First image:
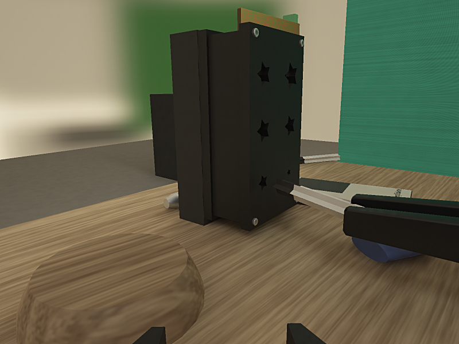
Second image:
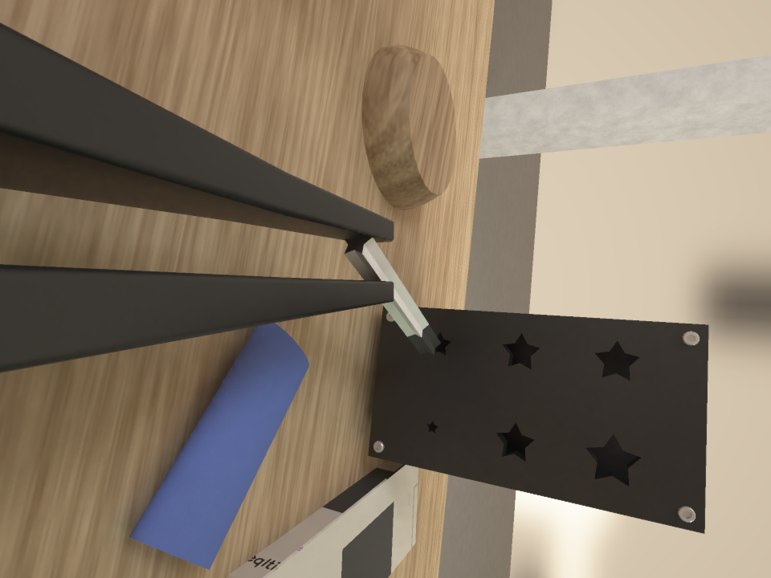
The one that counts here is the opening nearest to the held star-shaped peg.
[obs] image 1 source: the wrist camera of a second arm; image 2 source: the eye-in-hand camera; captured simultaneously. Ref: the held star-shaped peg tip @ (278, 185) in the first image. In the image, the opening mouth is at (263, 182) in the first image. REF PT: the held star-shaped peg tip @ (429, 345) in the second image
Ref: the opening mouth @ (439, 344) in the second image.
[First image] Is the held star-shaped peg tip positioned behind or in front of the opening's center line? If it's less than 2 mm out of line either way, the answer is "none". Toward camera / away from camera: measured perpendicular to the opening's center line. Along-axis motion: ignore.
none
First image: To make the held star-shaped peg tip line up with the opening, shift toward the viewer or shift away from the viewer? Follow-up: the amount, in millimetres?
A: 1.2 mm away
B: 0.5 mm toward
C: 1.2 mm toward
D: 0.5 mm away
C
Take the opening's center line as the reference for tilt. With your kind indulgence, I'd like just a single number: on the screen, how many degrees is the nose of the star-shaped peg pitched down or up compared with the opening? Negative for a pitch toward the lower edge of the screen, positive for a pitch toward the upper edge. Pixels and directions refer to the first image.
+7°
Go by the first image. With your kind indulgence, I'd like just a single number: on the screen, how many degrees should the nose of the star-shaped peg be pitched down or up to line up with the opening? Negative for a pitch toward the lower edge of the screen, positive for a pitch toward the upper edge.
-7°
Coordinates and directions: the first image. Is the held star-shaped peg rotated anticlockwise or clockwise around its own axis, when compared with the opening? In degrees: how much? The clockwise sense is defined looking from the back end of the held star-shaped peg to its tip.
Anticlockwise, 2°
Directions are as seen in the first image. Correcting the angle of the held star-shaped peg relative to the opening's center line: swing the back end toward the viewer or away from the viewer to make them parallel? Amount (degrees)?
Away, 22°
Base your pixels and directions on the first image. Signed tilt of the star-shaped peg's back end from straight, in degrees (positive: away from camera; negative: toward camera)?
-22°
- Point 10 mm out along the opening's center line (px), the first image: (275, 184)
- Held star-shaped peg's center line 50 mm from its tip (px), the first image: (334, 205)
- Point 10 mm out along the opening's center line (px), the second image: (431, 343)
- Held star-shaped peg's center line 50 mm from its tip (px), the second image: (388, 287)
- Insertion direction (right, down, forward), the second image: [0.44, 0.14, 0.89]
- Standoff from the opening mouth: 11.9 mm
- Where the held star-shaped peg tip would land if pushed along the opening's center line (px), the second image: (438, 346)
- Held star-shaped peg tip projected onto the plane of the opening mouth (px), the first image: (264, 182)
